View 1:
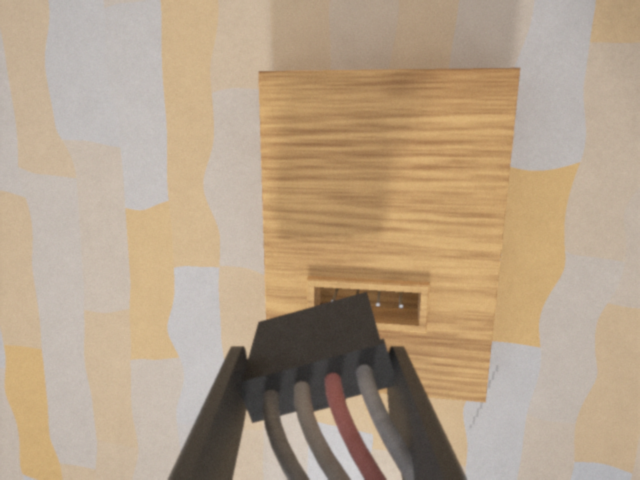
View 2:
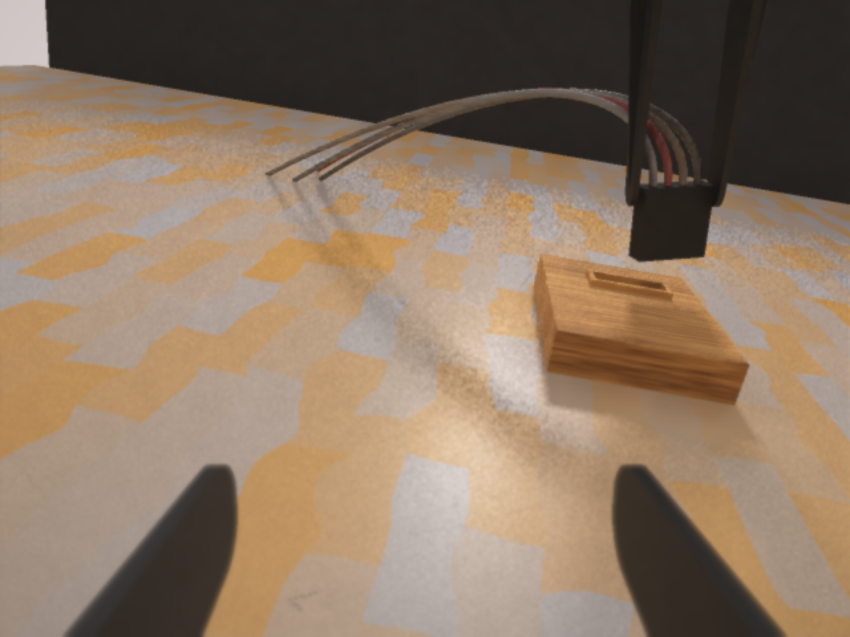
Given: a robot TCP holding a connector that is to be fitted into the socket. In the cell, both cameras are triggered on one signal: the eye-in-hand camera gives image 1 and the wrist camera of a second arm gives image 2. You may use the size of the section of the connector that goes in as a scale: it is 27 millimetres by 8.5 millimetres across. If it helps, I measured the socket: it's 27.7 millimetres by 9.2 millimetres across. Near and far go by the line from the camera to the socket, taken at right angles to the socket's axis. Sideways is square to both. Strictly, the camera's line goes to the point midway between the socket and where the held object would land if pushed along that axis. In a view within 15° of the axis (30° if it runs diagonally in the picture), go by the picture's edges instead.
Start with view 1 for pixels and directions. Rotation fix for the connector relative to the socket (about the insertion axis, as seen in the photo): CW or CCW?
CW

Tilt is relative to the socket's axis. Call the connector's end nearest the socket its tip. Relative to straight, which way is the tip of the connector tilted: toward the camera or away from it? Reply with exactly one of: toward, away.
away

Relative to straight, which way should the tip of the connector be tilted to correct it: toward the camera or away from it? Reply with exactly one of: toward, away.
toward

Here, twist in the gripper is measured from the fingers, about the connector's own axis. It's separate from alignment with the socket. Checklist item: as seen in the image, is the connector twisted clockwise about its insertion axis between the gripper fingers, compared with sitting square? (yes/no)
No

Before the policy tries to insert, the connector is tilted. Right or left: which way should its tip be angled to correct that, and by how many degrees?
Right, 9 degrees

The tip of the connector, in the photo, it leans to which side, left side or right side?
left

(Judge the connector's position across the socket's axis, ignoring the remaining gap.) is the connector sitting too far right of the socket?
no

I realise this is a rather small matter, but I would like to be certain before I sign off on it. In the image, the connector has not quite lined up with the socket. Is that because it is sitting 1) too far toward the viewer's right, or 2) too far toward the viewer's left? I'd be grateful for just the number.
2

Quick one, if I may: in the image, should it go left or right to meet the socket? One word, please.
right
